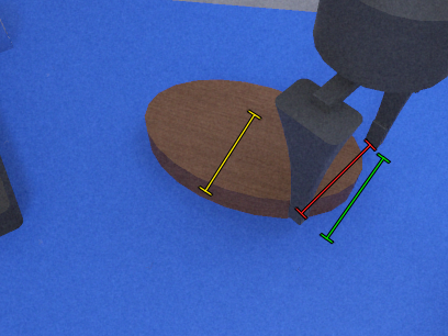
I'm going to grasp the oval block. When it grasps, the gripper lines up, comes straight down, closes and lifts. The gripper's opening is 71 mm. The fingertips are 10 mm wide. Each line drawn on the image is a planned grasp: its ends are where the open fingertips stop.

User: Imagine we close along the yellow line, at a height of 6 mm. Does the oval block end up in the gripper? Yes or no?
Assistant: No
